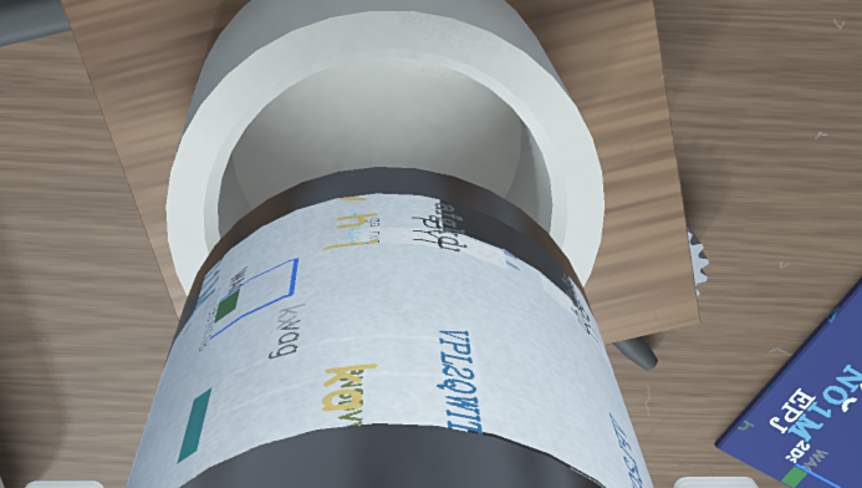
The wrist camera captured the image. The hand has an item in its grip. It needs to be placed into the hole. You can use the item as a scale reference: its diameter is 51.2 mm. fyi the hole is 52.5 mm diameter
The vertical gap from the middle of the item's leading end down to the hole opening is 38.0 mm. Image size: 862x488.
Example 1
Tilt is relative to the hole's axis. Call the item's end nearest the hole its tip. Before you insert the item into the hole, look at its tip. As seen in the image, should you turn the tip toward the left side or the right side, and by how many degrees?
The left side, 2.5 degrees
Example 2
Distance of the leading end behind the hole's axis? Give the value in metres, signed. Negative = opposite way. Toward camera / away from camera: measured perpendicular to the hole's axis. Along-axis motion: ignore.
-0.0012
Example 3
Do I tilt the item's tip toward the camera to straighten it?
Yes.
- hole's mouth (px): (386, 223)
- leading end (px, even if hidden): (386, 350)
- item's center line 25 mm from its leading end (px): (387, 475)
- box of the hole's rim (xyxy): [217, 63, 554, 365]
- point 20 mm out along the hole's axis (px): (393, 286)
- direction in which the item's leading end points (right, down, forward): [0.02, -0.39, 0.92]
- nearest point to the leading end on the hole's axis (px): (402, 357)
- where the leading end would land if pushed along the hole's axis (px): (373, 218)
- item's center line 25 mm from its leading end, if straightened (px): (398, 479)
